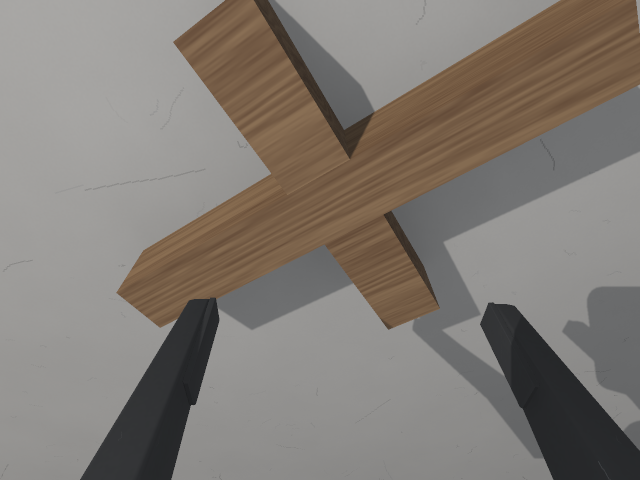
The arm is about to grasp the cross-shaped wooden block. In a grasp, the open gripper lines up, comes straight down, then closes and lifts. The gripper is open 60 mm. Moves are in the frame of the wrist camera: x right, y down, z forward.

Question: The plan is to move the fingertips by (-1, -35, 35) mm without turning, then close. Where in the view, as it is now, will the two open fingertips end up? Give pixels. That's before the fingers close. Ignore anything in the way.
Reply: (245, 177) and (432, 182)

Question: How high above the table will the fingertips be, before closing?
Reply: 10 mm

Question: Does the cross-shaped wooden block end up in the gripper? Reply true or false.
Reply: true
